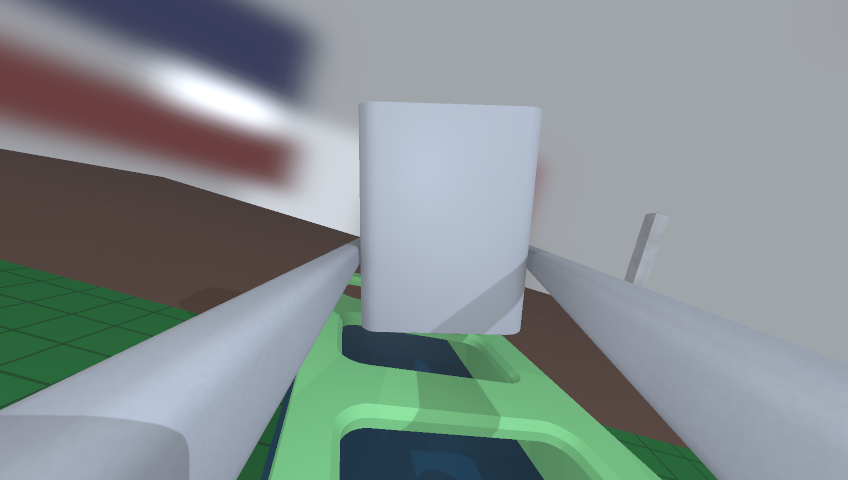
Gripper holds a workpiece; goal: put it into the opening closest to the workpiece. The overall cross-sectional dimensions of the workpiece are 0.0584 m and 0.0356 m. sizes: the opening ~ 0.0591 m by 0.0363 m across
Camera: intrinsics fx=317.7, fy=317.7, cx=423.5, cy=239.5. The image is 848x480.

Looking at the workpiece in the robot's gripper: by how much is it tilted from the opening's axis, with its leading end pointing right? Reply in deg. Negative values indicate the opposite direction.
12.4

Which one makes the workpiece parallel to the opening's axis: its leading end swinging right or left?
Left

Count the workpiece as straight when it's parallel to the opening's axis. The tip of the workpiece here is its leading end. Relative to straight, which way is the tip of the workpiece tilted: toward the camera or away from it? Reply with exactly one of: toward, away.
away

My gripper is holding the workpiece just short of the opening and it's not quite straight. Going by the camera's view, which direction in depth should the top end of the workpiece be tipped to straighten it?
Away from the camera

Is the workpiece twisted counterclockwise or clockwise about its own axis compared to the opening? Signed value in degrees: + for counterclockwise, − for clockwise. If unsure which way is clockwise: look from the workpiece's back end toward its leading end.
-12.8

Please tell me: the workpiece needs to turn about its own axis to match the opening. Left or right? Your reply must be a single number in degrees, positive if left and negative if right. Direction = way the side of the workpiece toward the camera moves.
-12.8

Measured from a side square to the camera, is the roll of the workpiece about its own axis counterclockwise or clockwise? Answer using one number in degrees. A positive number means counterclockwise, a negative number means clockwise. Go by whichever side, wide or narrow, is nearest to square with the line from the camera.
4.1

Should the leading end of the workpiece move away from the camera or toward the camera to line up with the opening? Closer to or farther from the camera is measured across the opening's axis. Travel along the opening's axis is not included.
Toward

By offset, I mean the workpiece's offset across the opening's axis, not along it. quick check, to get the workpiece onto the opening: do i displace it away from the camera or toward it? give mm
toward the camera, 14.6 mm

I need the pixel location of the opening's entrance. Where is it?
[425, 343]

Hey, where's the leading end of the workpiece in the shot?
[439, 311]

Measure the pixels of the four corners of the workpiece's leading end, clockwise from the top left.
[373, 293], [500, 296], [525, 335], [358, 331]

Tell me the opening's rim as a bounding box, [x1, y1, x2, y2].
[343, 311, 522, 382]

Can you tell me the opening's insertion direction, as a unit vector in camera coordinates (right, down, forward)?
[-0.26, 0.96, 0.08]

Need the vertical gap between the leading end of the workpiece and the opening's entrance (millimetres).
8.6 mm

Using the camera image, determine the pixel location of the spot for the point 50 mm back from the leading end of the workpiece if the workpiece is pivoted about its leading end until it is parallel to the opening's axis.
[473, 191]

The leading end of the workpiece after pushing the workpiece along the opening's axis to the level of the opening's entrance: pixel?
[433, 331]

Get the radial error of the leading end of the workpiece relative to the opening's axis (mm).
14.7 mm
